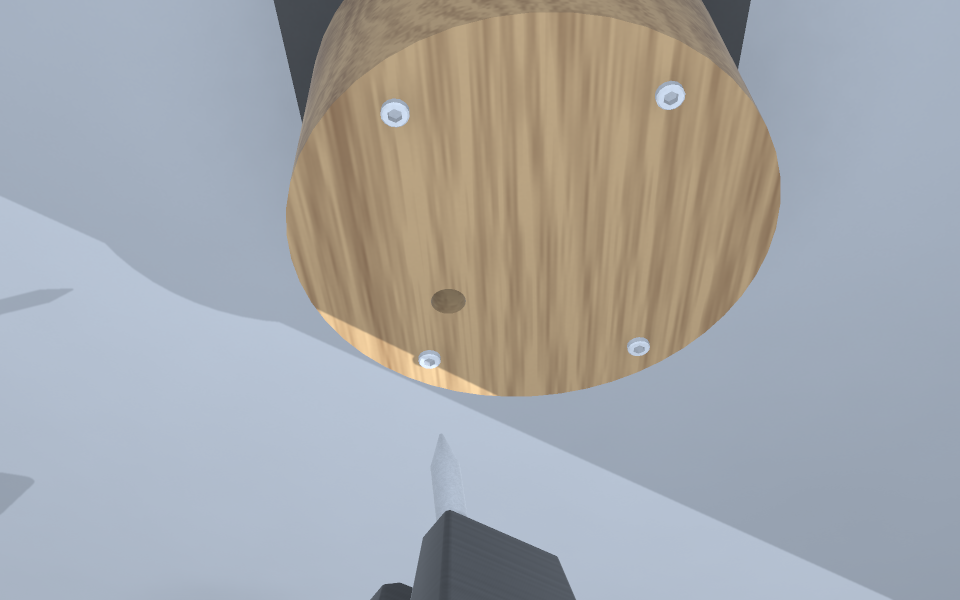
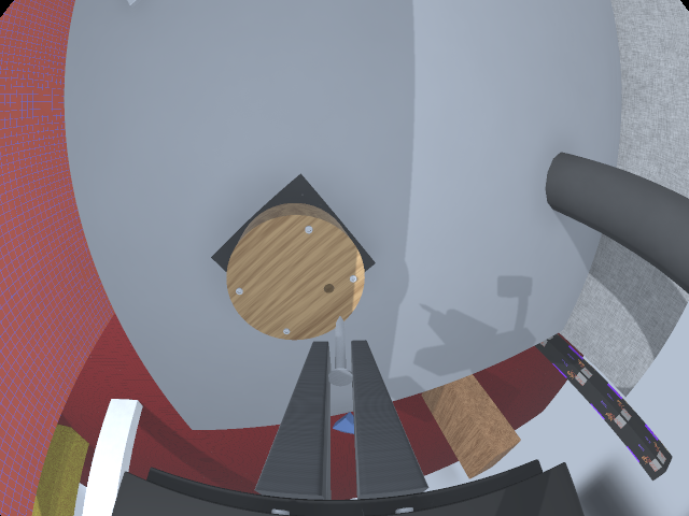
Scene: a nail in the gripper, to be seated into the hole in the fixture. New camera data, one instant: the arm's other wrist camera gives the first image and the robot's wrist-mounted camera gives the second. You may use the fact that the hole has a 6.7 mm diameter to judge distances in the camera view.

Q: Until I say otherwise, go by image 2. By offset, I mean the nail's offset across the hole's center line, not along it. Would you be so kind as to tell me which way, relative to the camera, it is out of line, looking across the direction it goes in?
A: Away from the camera

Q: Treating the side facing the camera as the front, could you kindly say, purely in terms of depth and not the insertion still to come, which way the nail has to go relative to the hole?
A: Toward the front

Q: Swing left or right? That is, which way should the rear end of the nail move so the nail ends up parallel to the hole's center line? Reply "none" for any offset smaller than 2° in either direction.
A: Right

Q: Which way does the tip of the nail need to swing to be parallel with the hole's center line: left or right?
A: Left

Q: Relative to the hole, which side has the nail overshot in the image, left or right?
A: Right

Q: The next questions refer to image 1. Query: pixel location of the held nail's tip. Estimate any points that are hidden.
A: (441, 435)

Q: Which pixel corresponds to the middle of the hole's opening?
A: (448, 301)

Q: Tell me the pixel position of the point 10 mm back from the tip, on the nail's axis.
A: (446, 480)

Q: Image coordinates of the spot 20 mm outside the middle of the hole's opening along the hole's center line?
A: (449, 382)

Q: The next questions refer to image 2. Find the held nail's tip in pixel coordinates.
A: (340, 316)

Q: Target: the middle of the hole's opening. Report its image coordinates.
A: (328, 288)

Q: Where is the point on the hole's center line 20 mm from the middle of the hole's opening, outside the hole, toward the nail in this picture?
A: (334, 304)

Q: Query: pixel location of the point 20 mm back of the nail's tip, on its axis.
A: (340, 340)

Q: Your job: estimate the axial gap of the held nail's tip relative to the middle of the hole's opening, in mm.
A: 30.7

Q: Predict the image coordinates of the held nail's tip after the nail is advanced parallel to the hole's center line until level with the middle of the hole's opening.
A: (331, 289)

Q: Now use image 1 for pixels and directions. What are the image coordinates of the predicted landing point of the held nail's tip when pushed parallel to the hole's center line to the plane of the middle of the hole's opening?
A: (440, 304)
